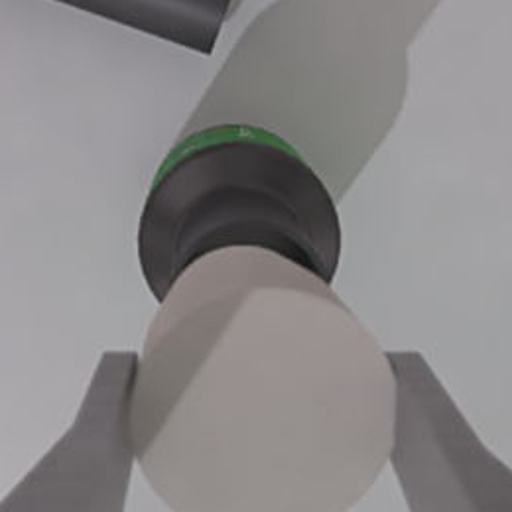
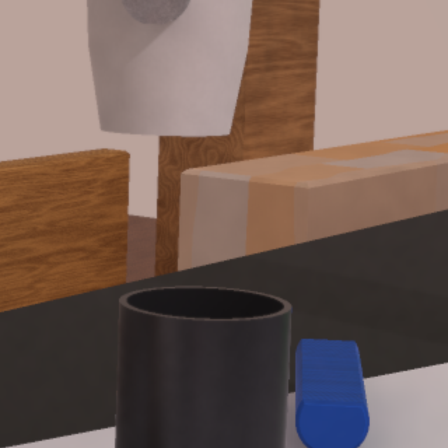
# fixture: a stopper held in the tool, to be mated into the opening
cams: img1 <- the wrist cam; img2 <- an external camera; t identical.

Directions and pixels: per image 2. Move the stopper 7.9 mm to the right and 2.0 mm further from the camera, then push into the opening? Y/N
No. Swing the stopper's tail end 2° nearer to the camera, pivoting on its leading end. Then make that move, and guide it straight in.
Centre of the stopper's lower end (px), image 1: (240, 319)
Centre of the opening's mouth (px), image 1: (249, 299)
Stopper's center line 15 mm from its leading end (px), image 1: (252, 363)
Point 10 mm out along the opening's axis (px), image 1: (253, 319)
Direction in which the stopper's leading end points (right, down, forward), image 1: [-0.07, -0.17, 0.98]
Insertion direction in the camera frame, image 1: [-0.02, -0.17, 0.98]
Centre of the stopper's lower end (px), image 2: (164, 131)
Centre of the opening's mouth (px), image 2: (205, 302)
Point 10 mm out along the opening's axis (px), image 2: (207, 245)
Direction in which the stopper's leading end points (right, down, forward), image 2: [-0.03, 1.00, 0.09]
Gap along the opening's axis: 29.6 mm
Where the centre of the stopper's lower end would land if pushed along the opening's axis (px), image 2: (159, 303)
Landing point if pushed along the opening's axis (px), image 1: (232, 259)
